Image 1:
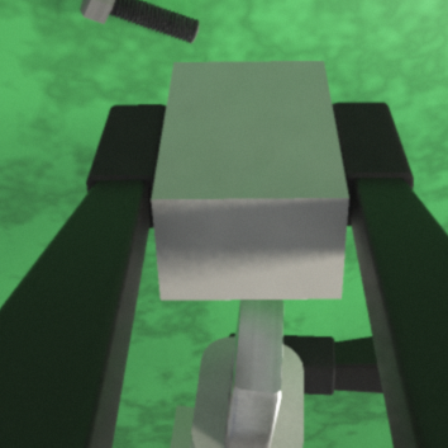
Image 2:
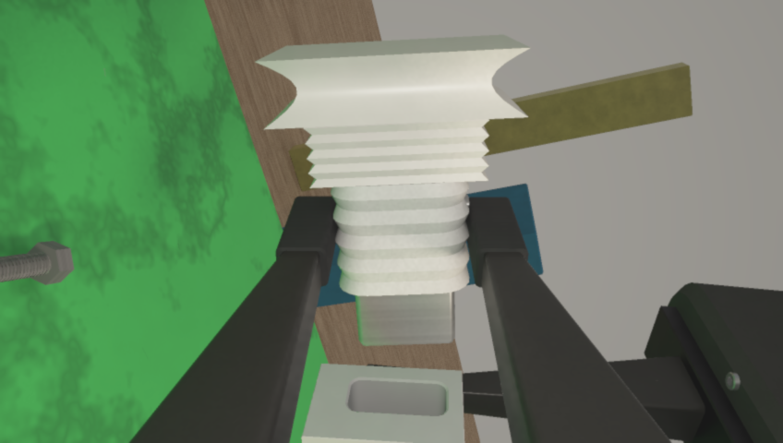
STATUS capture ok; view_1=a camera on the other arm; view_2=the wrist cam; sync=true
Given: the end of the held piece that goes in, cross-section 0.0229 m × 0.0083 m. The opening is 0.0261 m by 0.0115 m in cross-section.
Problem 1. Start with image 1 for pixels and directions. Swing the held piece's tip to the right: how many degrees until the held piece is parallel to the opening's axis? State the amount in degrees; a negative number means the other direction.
-7
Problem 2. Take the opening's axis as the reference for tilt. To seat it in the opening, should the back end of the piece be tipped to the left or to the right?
right
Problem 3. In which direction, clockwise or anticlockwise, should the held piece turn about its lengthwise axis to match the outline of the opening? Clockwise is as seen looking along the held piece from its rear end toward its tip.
clockwise
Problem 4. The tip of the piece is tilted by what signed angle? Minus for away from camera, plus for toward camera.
+3°
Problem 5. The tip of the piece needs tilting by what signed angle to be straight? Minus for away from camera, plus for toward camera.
-3°
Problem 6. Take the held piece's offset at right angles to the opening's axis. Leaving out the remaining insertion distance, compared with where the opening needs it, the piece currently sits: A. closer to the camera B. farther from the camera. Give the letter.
A
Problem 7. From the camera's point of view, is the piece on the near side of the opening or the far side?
The near side.
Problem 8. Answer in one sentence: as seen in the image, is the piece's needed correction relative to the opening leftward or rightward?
Its needed correction is leftward.
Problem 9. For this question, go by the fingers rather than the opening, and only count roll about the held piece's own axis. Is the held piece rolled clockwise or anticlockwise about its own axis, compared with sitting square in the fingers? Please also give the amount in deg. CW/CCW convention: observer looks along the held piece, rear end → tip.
0°
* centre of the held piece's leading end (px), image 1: (260, 340)
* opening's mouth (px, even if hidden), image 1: (237, 225)
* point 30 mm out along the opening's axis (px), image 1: (240, 353)
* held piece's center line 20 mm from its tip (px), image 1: (248, 409)
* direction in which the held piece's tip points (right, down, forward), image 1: [0.10, -0.80, -0.58]
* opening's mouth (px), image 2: (397, 395)
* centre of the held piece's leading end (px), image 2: (407, 335)
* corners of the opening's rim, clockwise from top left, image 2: (352, 377), (446, 382), (446, 415), (346, 409)
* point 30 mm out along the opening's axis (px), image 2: (397, 305)
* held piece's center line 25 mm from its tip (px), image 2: (402, 240)
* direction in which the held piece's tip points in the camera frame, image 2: [0.05, 0.93, 0.37]
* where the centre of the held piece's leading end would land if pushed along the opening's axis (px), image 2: (406, 406)
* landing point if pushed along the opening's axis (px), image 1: (260, 235)
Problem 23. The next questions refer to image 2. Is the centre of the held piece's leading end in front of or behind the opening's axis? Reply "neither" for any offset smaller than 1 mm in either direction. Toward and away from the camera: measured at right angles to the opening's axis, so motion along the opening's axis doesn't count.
in front
